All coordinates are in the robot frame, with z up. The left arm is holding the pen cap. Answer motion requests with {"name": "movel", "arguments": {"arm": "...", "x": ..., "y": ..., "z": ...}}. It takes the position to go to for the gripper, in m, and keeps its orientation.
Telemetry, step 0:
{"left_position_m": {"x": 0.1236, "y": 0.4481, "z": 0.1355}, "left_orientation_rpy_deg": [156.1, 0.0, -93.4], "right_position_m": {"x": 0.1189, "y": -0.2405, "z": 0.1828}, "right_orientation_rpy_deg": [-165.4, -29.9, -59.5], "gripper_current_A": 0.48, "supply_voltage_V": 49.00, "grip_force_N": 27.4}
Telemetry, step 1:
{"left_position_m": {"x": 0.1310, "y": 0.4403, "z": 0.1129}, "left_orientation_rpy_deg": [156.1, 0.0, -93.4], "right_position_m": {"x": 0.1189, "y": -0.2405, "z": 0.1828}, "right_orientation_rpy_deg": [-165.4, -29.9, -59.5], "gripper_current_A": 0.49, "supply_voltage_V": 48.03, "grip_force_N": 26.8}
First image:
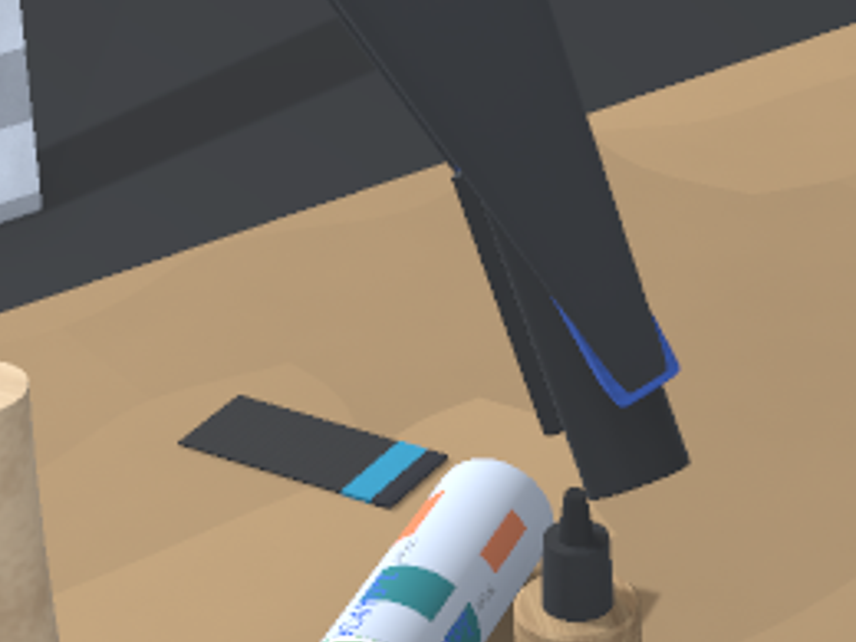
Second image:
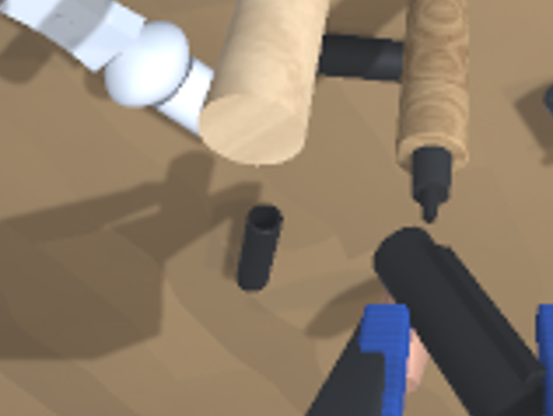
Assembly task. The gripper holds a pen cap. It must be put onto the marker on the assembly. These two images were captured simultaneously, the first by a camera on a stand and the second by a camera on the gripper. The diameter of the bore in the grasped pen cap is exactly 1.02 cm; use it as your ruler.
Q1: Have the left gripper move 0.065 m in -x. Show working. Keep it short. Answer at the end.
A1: Now at {"x": 0.1310, "y": 0.4403, "z": 0.1129}
Move by {"x": -0.0650, "y": 0.0000, "z": 0.0000}
x: 0.1310 - 0.0650 = 0.0660
y: 0.4403 + 0.0000 = 0.4403
z: 0.1129 + 0.0000 = 0.1129
So: {"name": "movel", "arguments": {"arm": "left", "x": 0.0660, "y": 0.4403, "z": 0.1129}}

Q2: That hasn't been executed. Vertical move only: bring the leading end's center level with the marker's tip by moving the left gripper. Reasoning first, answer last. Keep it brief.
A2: Now at {"x": 0.1310, "y": 0.4403, "z": 0.1129}
Move by {"x": 0.0000, "y": 0.0000, "z": -0.0035}
x: 0.1310 + 0.0000 = 0.1310
y: 0.4403 + 0.0000 = 0.4403
z: 0.1129 - 0.0035 = 0.1094
So: {"name": "movel", "arguments": {"arm": "left", "x": 0.1310, "y": 0.4403, "z": 0.1094}}
